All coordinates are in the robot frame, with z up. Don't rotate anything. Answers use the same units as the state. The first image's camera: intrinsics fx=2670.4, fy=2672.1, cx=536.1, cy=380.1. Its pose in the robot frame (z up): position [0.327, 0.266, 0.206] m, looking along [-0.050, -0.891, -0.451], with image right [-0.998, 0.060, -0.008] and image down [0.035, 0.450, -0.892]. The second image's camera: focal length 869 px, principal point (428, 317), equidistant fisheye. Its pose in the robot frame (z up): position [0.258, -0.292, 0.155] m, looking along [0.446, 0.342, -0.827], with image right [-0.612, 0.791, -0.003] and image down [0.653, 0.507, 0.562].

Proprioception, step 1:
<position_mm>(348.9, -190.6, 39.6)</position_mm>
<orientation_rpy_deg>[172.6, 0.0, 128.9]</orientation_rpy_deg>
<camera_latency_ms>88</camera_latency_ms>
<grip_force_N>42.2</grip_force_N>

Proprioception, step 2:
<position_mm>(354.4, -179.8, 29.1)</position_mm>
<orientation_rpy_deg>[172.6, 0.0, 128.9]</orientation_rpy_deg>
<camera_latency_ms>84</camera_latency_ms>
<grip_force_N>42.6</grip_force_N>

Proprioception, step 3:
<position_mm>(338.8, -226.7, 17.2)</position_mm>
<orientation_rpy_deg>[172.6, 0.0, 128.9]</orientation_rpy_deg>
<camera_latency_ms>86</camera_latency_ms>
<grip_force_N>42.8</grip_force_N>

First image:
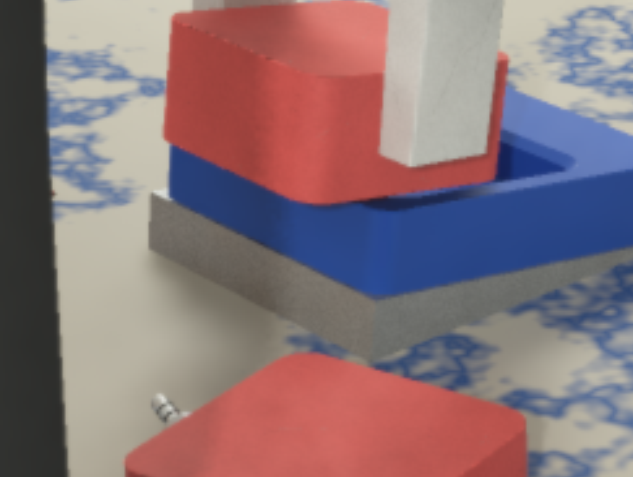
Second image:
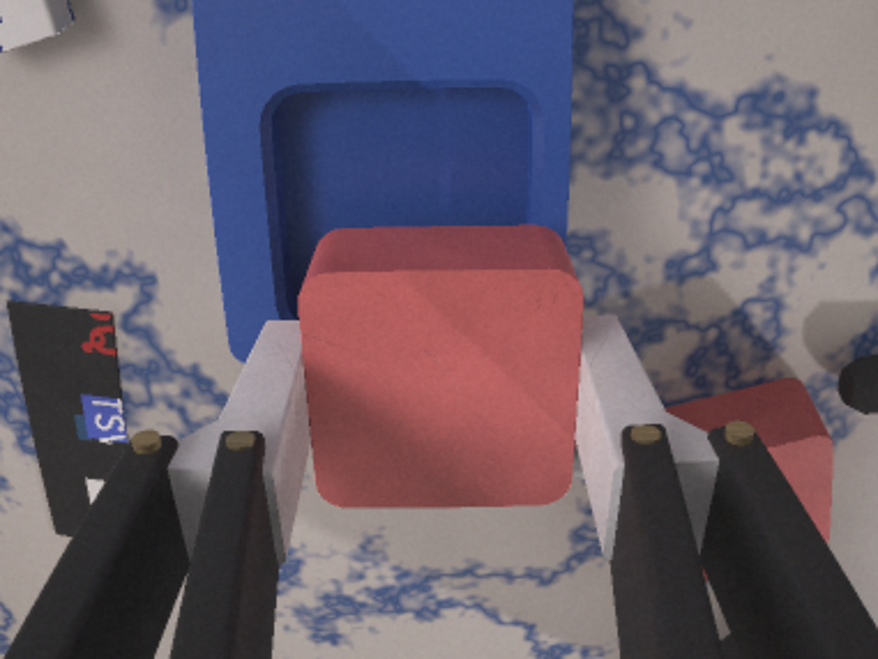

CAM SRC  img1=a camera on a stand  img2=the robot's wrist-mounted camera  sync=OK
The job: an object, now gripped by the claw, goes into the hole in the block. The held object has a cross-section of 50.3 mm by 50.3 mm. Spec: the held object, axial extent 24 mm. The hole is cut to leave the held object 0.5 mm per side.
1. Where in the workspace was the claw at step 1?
(348.9, -190.6, 39.6)
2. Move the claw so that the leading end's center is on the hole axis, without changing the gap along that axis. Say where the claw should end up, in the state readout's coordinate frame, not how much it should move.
(323.0, -248.6, 13.4)
